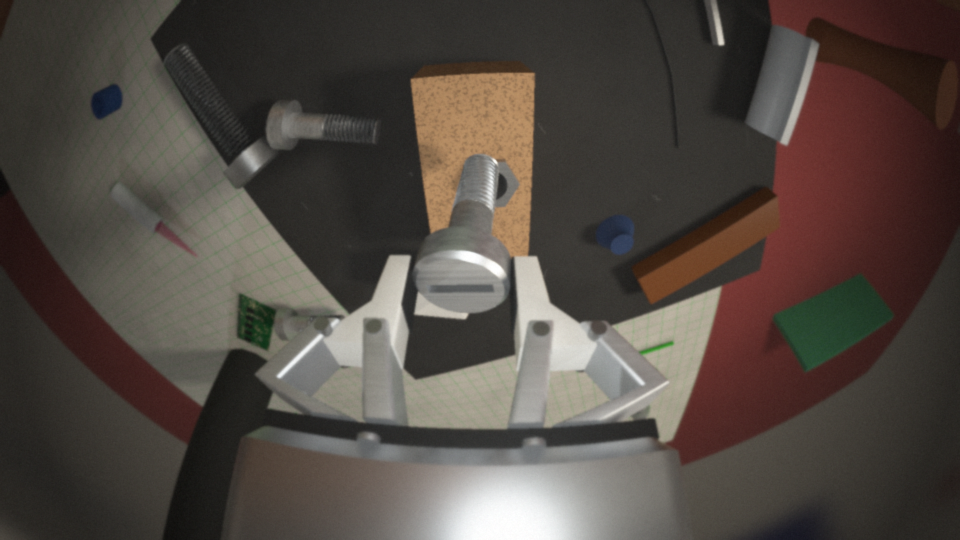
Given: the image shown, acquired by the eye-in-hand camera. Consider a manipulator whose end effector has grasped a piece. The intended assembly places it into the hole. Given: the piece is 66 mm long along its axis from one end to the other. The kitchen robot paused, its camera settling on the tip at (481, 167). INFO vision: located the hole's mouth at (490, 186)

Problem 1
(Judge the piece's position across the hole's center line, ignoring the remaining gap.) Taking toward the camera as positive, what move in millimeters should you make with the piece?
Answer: -16.1 mm

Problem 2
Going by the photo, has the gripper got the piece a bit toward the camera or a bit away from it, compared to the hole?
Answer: A bit toward the camera, 16.1 mm.

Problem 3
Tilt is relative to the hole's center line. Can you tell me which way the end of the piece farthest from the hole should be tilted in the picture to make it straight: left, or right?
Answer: Right

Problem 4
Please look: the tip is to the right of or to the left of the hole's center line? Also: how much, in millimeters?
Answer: 3.5 mm left

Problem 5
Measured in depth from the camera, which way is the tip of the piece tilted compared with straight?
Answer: Toward the camera
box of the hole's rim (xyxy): [473, 170, 507, 200]
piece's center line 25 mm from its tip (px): (474, 203)
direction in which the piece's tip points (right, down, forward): [0.08, -0.77, 0.64]
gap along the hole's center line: 13.0 mm
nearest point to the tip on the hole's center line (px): (492, 198)
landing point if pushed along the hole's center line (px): (480, 156)
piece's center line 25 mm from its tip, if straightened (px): (483, 194)
